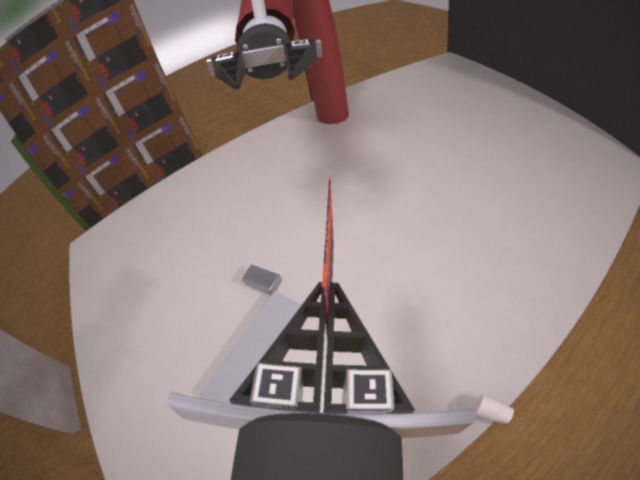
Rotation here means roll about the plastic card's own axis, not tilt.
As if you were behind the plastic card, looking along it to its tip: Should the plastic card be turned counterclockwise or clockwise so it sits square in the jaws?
Clockwise
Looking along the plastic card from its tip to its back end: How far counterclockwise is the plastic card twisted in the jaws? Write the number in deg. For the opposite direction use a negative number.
-4
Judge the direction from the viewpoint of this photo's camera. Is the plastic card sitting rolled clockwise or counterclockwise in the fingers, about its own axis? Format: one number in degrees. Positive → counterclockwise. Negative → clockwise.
4
